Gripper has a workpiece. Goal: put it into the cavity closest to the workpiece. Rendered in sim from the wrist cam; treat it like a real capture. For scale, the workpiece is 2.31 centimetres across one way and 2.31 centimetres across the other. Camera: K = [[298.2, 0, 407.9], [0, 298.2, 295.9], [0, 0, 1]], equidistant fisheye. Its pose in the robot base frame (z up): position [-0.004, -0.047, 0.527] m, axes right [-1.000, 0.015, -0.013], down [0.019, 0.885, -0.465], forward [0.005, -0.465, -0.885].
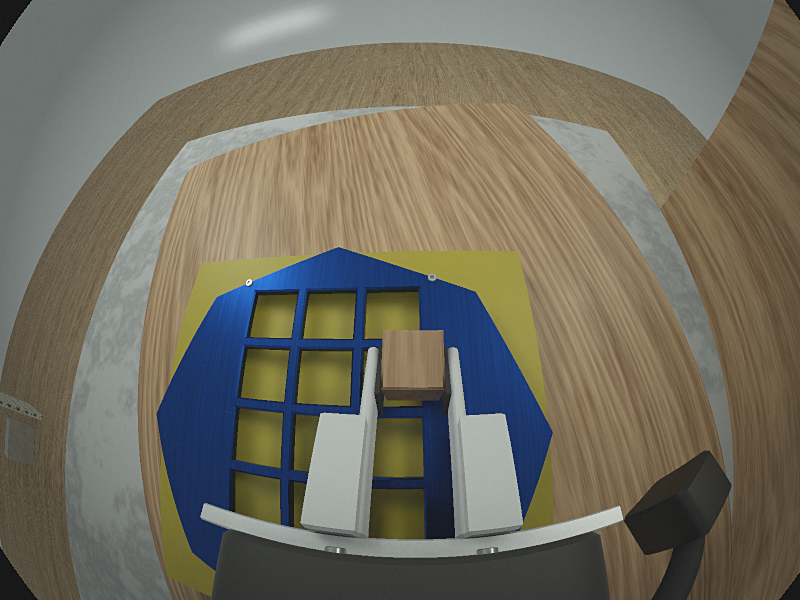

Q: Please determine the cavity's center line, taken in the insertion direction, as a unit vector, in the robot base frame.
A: [0.00, 0.00, -1.00]

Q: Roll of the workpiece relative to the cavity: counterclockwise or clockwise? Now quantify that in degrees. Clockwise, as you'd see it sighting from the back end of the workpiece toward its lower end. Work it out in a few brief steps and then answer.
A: Across its lower end, its midline runs from [389, 376] to [436, 376]
Matched to the cavity, that would run from [389, 376] to [435, 375]
So it's rolled about 1° clockwise
Final answer: Clockwise, 1 degree

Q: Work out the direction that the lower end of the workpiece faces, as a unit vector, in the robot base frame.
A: [0.00, 0.00, -1.00]

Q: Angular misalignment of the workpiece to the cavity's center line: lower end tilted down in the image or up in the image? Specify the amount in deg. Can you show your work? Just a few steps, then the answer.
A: Lower end at [412, 376]
30 mm back along its center line: [413, 359]
If it were straight, that would be at [413, 359]
The difference has a component of 0.0 px down in the image
At about 2.6 px/mm, that's 0.0 / 2.6 = 0.0 mm
Its back end leans asin(0.0 / 30) = 0° that way
Final answer: 0 degrees

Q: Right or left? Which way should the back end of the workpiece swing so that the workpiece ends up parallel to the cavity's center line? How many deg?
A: 0 degrees

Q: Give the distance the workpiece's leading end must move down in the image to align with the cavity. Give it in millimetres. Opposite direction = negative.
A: 0.1

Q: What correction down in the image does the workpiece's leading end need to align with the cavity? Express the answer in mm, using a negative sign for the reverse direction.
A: 0.1

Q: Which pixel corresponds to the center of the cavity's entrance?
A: [391, 376]

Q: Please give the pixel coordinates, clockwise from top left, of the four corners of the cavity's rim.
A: [363, 348], [420, 348], [422, 405], [361, 405]

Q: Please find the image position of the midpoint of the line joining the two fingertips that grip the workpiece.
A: [413, 358]

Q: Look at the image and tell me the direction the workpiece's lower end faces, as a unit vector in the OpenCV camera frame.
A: [0.01, 0.46, 0.89]

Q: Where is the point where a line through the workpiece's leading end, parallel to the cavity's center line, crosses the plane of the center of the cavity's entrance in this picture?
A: [412, 376]
